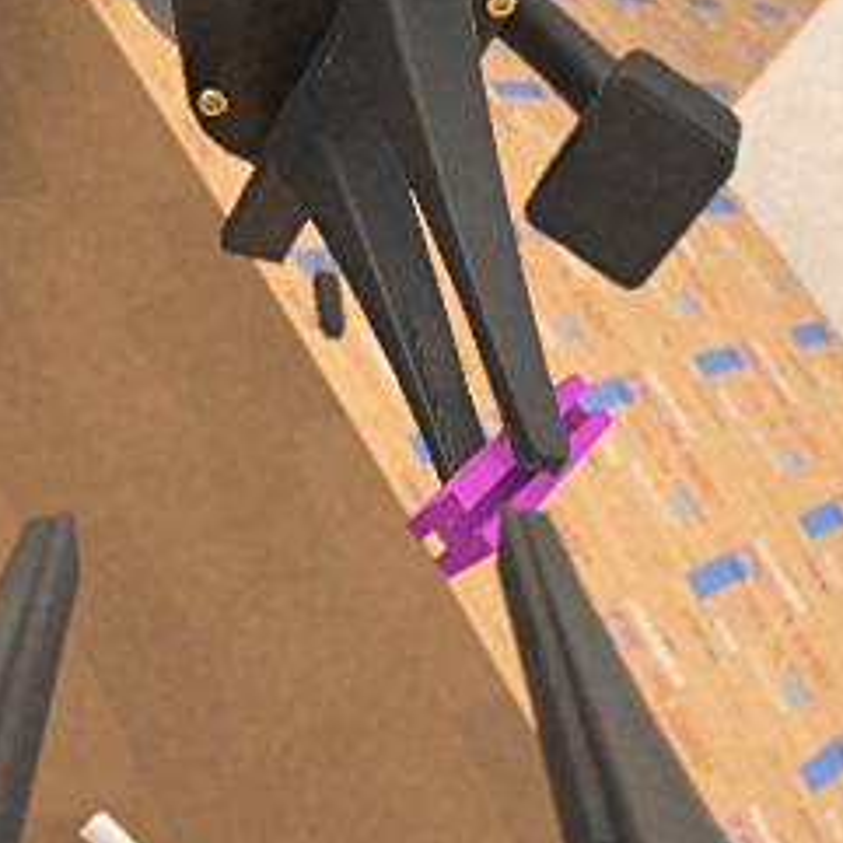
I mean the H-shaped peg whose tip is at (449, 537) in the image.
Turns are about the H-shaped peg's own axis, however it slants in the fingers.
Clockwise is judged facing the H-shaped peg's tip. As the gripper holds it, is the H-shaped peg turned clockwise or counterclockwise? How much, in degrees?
13.4 degrees clockwise
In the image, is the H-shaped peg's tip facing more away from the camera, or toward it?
Toward
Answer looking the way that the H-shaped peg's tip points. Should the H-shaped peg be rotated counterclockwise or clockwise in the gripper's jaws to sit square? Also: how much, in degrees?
13.4 degrees clockwise
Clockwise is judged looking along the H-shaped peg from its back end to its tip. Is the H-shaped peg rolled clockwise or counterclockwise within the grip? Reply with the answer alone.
Counterclockwise
